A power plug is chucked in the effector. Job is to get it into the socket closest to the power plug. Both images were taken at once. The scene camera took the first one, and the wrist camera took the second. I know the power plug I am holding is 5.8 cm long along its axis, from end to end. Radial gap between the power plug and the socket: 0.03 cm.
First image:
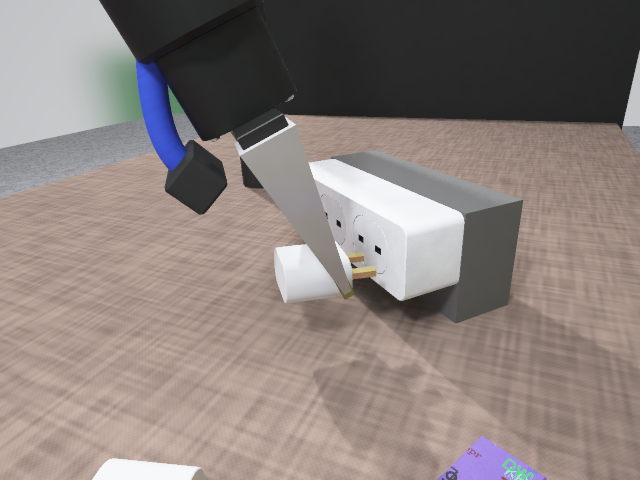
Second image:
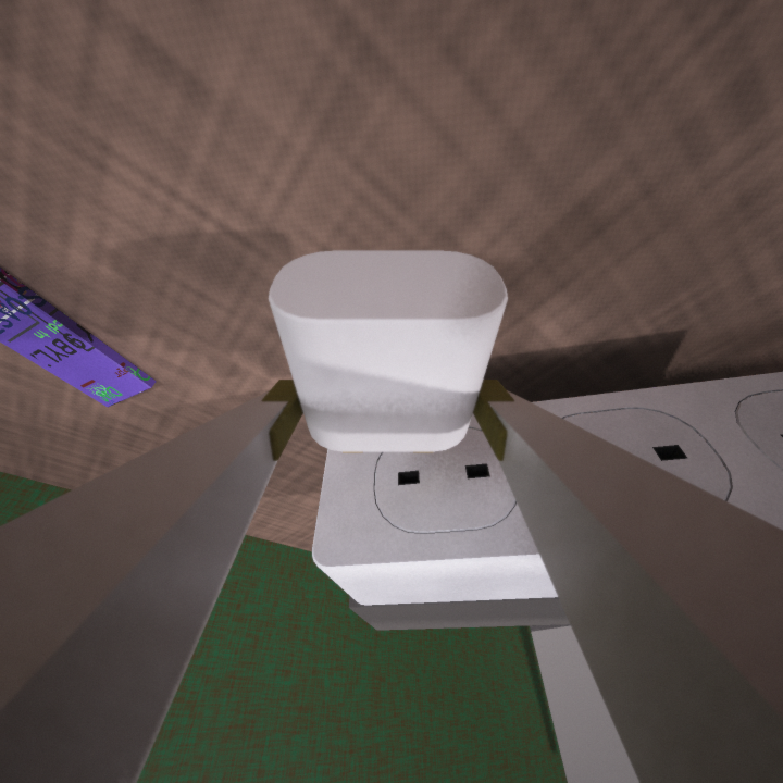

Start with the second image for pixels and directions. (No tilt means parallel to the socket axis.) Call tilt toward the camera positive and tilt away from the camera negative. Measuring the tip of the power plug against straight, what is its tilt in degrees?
-4°

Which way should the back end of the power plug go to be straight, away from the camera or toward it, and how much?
Away from the camera, 4 degrees.

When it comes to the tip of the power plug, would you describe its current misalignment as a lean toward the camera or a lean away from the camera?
Away

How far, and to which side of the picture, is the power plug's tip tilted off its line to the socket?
11° to the left

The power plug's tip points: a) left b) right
a

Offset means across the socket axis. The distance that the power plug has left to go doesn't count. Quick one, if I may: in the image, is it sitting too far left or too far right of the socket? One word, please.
left

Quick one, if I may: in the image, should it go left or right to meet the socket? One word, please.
right

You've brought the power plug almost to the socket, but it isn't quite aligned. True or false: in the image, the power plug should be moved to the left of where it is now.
False

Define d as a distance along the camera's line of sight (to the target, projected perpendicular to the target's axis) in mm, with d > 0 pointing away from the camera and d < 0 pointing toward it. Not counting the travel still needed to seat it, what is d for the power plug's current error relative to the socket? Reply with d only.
7.8

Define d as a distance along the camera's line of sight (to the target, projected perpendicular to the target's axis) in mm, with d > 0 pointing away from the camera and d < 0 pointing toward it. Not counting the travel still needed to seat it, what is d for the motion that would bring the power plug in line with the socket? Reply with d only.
-7.8
